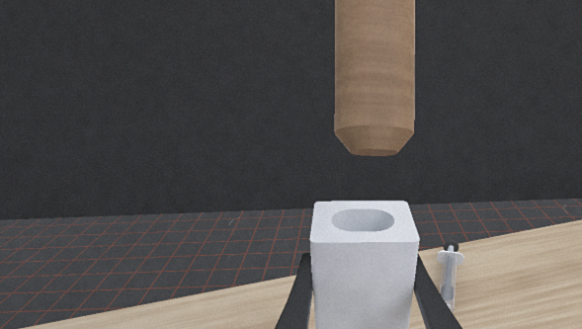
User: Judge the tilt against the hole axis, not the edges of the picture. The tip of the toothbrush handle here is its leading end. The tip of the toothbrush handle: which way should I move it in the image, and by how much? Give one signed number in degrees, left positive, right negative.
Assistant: 1.6°
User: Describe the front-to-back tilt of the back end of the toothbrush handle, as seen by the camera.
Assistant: Leaning away from the camera
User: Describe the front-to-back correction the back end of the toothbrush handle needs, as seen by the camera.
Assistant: Leaning toward the camera
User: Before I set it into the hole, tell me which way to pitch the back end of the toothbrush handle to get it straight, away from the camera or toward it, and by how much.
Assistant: Toward the camera by 30.2°
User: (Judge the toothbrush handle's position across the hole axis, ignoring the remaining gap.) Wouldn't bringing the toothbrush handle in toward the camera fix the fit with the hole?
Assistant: No
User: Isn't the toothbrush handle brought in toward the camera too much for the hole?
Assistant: Yes
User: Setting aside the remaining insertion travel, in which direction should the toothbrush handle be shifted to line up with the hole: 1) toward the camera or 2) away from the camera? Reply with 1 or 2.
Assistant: 2
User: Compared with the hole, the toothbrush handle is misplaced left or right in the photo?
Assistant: Right
